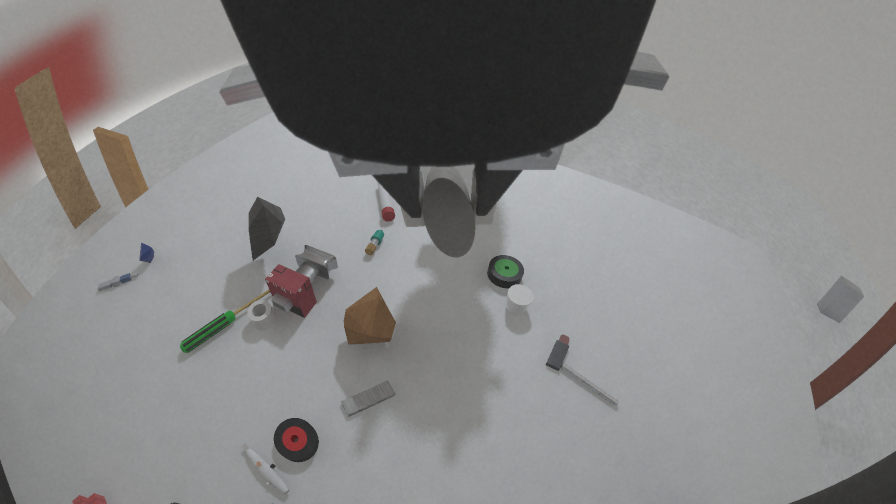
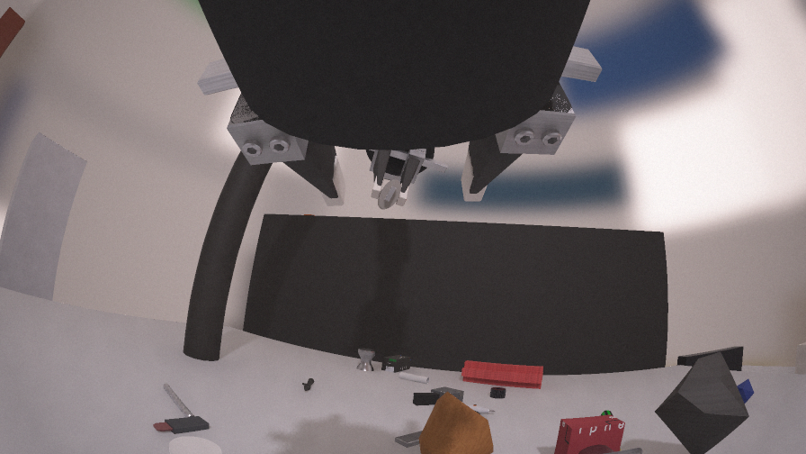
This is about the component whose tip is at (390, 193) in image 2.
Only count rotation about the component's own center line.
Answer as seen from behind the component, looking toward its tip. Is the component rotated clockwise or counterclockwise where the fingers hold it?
Counterclockwise
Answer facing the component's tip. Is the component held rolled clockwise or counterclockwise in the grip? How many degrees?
12.5 degrees clockwise
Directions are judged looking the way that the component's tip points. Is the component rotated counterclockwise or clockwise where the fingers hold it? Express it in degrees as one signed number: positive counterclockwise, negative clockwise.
12.5
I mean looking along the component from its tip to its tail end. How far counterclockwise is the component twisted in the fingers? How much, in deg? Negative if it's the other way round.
-12.5
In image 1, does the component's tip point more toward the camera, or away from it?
Away
